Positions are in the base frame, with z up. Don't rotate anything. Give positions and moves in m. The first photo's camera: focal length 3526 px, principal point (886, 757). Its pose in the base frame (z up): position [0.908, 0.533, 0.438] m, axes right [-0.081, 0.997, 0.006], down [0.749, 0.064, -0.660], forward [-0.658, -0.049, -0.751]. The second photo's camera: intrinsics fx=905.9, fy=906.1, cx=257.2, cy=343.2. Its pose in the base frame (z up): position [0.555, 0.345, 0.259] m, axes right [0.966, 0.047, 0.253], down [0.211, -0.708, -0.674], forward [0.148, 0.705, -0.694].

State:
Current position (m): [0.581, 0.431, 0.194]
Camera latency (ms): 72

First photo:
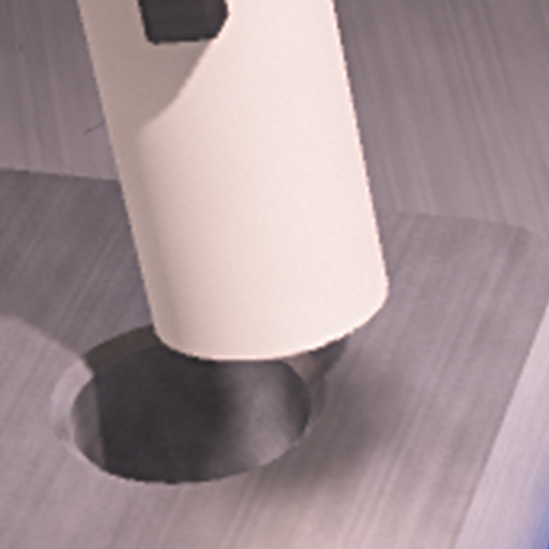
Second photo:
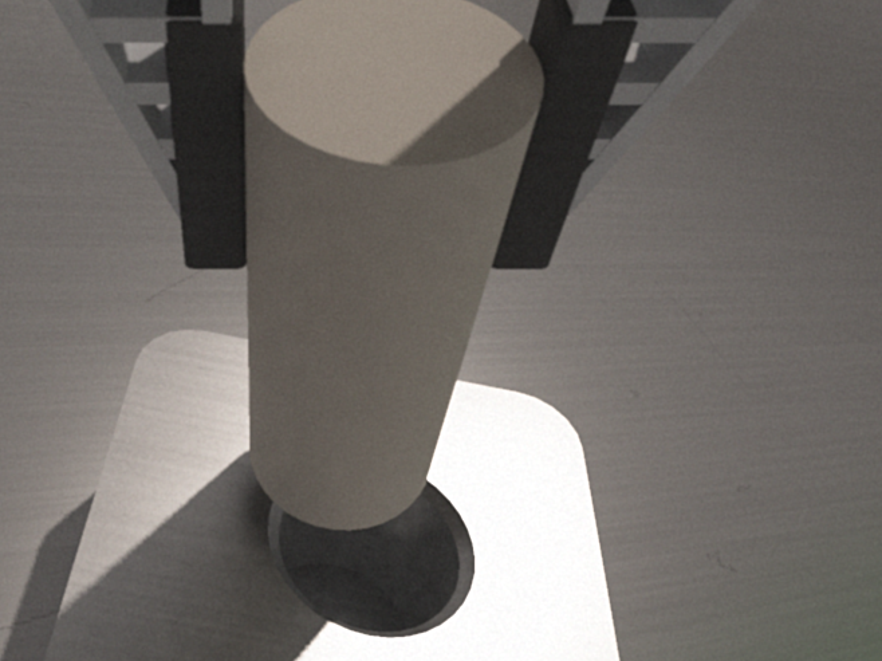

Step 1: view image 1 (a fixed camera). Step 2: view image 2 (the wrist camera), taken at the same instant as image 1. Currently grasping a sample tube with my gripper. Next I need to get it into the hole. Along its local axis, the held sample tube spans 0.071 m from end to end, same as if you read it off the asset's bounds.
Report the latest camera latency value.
72 ms
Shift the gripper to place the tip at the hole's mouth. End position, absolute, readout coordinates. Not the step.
[0.589, 0.421, 0.186]
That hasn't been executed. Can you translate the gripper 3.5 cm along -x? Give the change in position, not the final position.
[-0.035, 0.000, 0.000]
